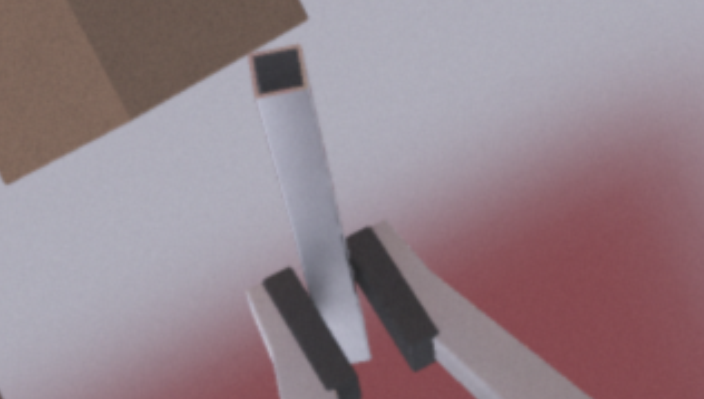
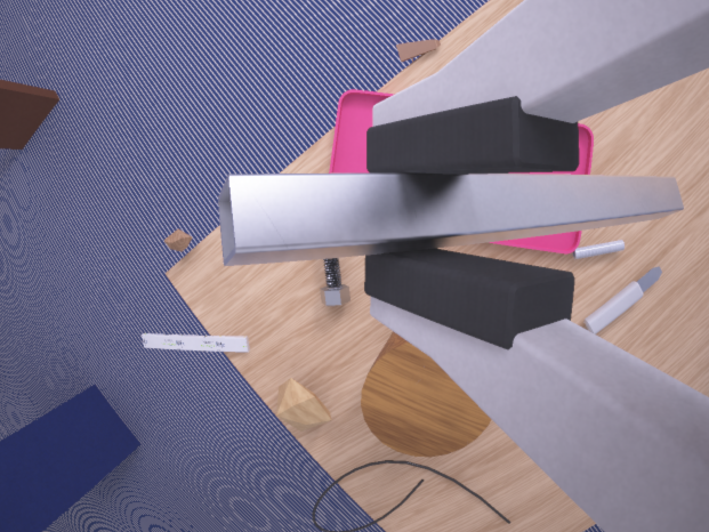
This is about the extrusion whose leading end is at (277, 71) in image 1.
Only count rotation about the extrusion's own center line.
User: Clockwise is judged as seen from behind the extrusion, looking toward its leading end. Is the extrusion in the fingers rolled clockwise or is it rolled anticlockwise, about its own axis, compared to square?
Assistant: anticlockwise
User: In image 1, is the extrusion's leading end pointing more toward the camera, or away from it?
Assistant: toward
